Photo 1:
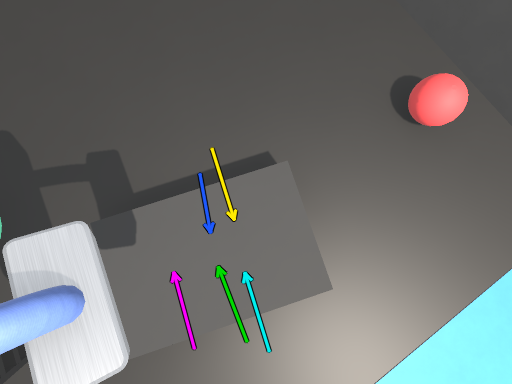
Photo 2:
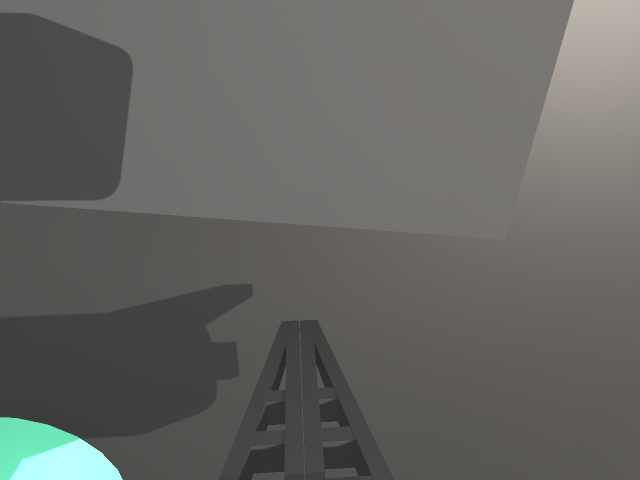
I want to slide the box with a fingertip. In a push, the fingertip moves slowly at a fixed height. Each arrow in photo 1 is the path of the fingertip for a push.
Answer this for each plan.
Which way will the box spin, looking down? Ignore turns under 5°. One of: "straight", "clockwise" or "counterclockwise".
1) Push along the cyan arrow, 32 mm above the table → counterclockwise
